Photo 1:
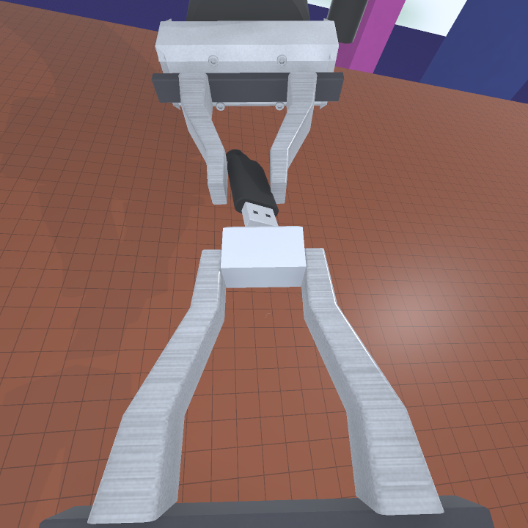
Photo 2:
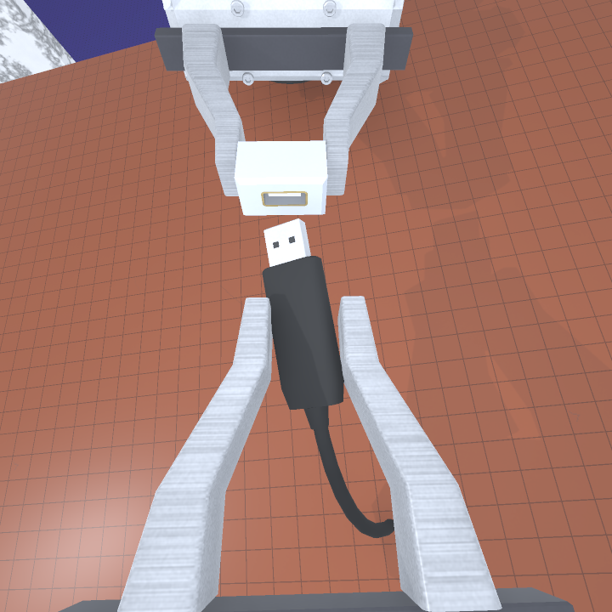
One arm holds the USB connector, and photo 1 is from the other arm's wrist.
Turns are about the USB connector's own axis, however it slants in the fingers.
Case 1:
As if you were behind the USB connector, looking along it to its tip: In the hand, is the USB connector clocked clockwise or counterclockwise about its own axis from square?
Counterclockwise
